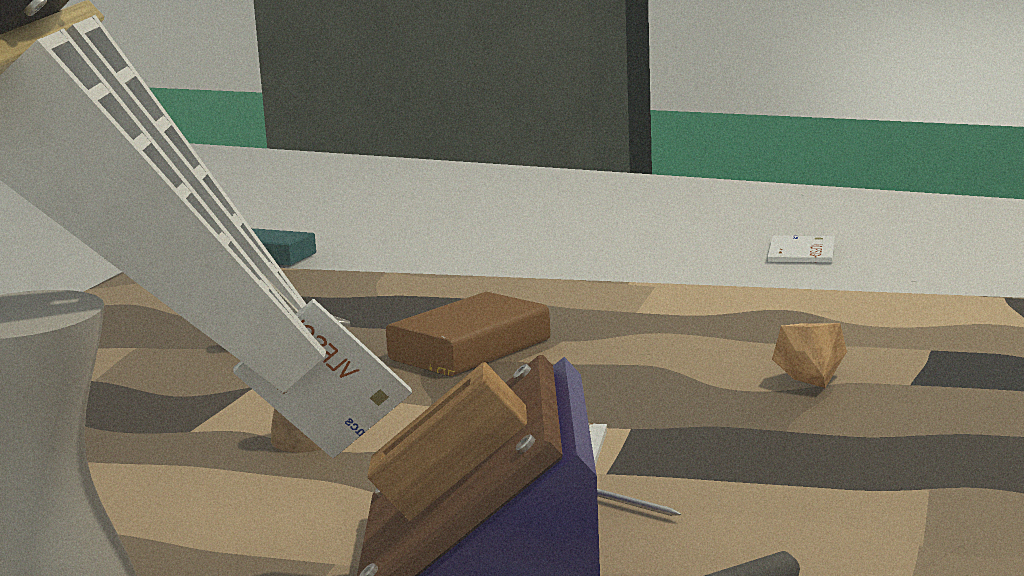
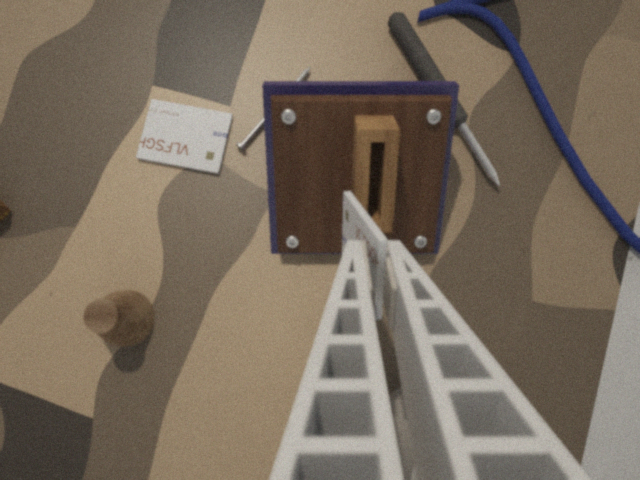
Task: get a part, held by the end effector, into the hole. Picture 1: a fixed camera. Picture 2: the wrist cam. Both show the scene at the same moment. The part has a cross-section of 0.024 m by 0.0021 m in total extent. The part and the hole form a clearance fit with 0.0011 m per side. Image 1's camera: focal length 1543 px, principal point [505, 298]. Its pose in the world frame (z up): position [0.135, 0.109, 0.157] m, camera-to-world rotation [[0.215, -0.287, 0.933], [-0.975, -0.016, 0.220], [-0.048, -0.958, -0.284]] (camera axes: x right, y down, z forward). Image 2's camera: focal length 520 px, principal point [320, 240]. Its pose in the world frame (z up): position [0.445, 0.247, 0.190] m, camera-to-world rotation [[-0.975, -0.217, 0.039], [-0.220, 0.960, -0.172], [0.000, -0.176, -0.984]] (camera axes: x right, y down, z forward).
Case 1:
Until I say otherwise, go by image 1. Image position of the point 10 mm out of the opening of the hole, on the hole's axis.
[394, 386]
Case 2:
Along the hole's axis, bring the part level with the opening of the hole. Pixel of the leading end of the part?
[386, 438]
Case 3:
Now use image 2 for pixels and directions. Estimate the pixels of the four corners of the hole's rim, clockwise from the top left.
[370, 142], [385, 142], [380, 222], [366, 222]
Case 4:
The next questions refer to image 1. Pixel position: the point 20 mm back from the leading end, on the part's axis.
[311, 369]
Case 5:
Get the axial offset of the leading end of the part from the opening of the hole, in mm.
4.7 mm
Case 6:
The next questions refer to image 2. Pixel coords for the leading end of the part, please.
[345, 227]
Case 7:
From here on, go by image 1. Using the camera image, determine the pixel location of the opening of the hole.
[425, 418]
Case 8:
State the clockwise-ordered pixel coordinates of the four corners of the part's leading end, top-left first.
[333, 454], [411, 388], [412, 393], [333, 459]
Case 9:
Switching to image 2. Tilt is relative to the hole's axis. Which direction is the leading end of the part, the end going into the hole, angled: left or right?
left
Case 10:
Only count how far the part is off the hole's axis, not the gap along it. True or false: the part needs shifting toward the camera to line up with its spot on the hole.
True
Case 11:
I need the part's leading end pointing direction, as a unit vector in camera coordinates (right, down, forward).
[-0.24, -0.46, 0.86]
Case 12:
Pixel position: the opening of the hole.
[375, 183]
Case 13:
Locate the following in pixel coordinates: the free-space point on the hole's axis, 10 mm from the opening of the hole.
[379, 197]
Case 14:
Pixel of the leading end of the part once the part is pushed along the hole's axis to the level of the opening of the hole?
[345, 220]
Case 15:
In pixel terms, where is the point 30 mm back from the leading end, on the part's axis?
[378, 277]
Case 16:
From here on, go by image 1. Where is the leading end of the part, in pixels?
[372, 424]
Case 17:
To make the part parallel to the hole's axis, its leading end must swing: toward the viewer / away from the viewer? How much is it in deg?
toward, 13°
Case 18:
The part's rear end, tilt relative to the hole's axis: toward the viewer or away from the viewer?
toward
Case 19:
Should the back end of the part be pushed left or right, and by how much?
Right, 4°
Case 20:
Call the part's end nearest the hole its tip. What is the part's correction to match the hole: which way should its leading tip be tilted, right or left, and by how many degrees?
Left, 4 degrees
